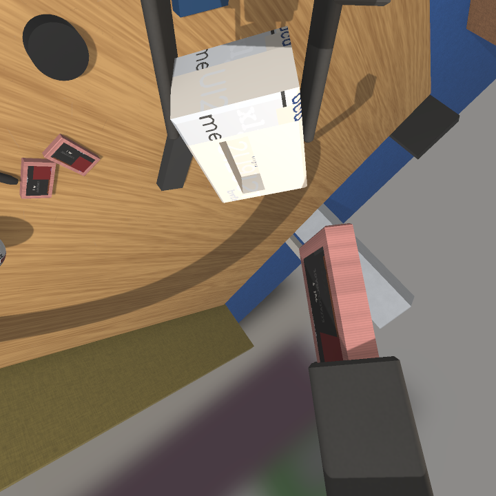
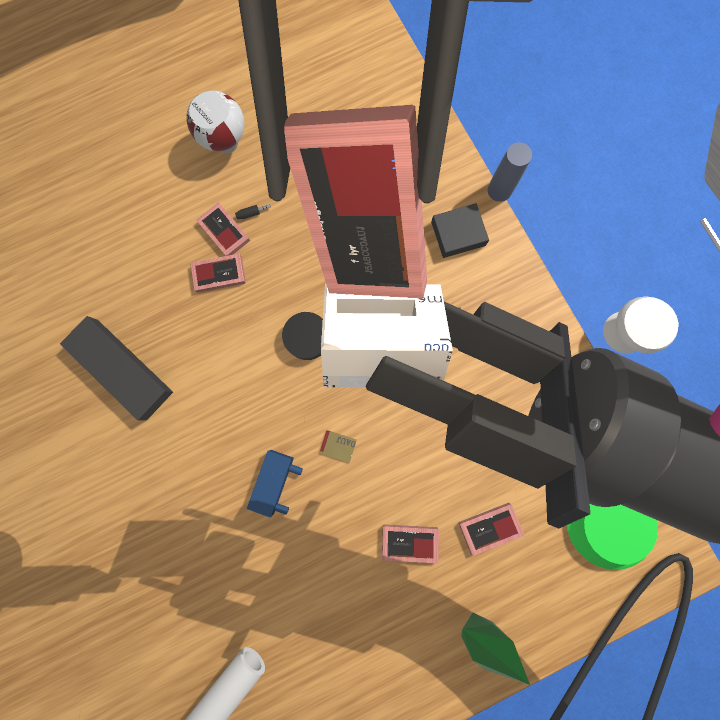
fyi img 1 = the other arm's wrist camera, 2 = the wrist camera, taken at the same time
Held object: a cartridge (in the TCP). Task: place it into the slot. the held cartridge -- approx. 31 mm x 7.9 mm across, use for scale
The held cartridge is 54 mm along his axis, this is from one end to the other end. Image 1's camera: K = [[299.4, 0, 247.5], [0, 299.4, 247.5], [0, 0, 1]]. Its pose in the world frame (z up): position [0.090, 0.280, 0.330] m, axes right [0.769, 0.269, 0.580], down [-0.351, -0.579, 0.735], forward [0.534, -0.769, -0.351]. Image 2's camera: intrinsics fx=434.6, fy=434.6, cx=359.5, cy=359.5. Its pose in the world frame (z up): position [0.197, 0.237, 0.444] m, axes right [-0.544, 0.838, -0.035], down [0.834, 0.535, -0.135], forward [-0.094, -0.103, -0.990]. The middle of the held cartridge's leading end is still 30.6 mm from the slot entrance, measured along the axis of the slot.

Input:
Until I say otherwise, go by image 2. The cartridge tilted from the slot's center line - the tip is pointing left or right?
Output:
Right
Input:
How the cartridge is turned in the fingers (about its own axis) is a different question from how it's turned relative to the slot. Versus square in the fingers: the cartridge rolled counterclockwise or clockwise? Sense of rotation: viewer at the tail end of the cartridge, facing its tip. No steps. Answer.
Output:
Clockwise
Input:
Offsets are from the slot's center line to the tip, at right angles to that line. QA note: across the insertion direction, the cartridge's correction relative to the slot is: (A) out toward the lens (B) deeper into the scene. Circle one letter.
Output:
B
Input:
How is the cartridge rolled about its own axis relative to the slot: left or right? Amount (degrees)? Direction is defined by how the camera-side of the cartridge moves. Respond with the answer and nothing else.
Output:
Left, 15 degrees
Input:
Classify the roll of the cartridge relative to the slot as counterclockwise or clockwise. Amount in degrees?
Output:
Clockwise, 15 degrees
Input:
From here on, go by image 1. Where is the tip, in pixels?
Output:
(321,236)
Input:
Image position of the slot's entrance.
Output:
(244,169)
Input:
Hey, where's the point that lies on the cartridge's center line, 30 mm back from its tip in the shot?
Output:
(338,332)
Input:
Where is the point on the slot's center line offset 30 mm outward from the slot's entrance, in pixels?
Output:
(252,244)
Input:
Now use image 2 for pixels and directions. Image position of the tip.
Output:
(377,288)
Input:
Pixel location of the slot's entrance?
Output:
(376,307)
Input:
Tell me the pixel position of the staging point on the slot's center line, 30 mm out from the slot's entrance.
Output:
(380,246)
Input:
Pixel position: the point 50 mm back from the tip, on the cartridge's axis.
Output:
(348,131)
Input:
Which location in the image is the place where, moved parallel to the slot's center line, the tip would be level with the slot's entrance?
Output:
(373,349)
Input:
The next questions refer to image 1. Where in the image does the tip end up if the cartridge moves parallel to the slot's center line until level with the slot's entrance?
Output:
(306,159)
